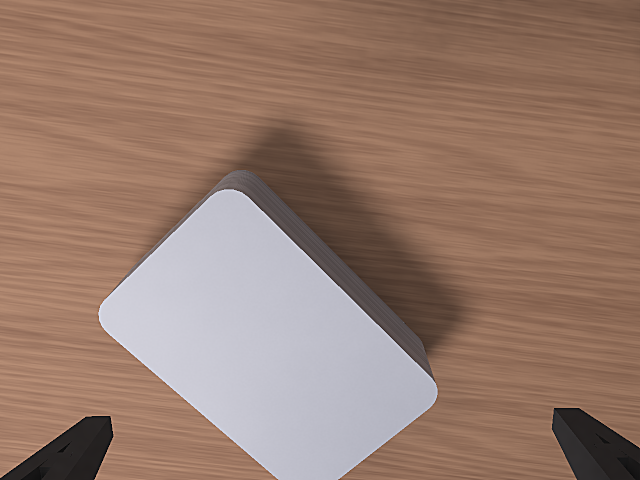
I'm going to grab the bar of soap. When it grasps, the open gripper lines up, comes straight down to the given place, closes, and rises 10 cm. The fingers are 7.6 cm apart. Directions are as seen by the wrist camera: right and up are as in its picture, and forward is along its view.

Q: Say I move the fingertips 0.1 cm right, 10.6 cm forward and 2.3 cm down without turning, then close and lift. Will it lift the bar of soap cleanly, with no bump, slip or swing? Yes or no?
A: No

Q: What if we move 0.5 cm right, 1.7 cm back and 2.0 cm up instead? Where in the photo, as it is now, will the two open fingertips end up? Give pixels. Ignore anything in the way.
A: (104, 324) and (629, 313)

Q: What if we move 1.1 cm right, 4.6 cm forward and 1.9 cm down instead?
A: (219, 447) and (526, 442)

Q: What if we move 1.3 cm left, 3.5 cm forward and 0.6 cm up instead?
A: (108, 351) and (438, 345)

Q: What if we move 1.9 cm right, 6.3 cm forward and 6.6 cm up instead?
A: (256, 117) and (532, 111)

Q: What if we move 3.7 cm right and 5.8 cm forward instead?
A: (323, 360) and (608, 354)

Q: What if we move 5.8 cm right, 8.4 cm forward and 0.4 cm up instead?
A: (389, 331) and (635, 327)
